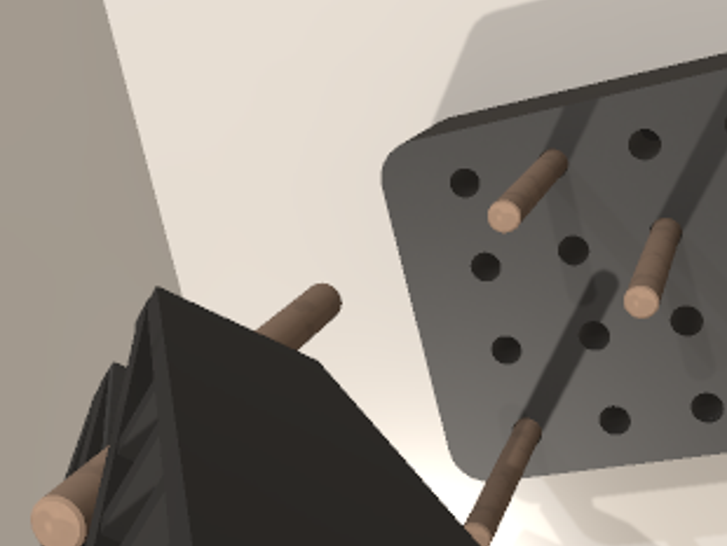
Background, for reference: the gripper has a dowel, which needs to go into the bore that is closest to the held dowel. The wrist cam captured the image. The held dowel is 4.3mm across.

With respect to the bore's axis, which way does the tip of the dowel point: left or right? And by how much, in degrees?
0 deg
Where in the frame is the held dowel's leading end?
(323, 301)
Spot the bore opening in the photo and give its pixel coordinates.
(464, 183)
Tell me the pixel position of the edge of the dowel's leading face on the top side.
(324, 282)
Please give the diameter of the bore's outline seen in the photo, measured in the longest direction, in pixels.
30
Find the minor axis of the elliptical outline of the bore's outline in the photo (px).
29
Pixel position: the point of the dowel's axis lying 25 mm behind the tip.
(250, 362)
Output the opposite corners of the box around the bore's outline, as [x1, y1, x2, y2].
[449, 168, 479, 197]
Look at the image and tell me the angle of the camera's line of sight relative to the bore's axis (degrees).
14
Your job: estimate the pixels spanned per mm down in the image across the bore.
6.1
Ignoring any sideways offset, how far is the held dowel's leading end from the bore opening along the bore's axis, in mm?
Unclear when looking along the axis: probably 62 to 87 mm. A look from the side would settle it.
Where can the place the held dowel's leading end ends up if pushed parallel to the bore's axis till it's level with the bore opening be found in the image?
(464, 182)
